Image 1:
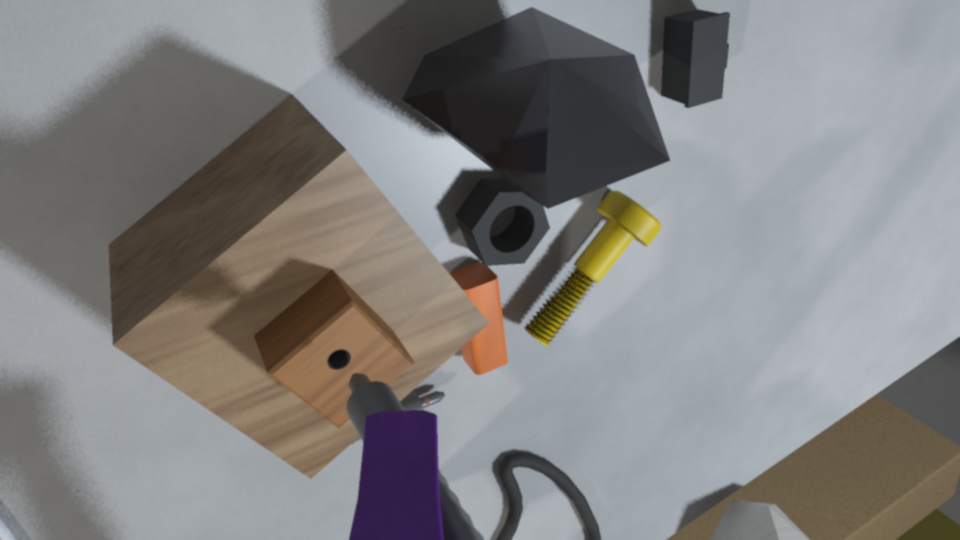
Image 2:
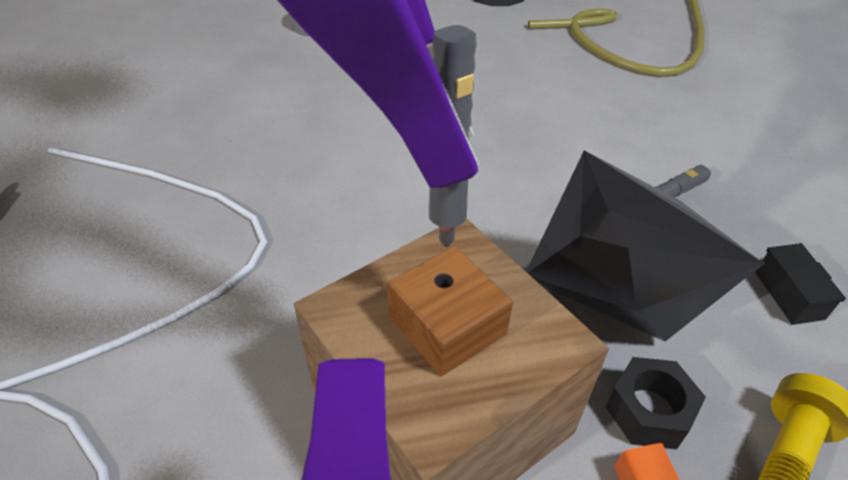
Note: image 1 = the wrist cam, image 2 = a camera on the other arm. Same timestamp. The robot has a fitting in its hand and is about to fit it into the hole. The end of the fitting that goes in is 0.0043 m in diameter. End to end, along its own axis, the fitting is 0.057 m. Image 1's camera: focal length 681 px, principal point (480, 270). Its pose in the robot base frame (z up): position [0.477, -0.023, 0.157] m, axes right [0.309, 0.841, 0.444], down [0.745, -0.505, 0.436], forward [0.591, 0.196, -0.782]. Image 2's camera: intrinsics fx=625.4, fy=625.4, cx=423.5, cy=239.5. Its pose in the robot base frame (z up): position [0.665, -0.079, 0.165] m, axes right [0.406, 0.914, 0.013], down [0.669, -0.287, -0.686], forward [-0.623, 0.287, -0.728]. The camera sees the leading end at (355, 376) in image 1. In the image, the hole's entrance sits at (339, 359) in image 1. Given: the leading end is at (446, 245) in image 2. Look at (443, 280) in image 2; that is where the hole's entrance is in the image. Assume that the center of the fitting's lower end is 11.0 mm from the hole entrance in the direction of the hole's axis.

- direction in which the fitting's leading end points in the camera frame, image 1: [-0.44, -0.37, 0.82]
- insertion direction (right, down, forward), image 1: [-0.44, -0.44, 0.78]
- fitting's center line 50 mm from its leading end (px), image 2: (453, 65)
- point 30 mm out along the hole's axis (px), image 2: (448, 198)
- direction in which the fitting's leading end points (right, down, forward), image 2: [-0.01, 0.74, 0.68]
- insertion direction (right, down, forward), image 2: [-0.01, 0.69, 0.73]
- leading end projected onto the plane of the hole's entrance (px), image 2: (444, 272)
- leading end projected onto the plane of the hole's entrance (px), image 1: (340, 348)
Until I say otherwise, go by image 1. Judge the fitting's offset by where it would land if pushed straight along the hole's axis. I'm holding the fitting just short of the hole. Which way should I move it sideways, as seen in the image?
Left.
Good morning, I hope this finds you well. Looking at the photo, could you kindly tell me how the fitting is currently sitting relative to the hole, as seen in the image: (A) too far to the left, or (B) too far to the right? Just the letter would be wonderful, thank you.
B
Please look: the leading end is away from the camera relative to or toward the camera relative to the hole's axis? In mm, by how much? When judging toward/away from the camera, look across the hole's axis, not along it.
toward, 2.6 mm
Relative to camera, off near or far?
Near
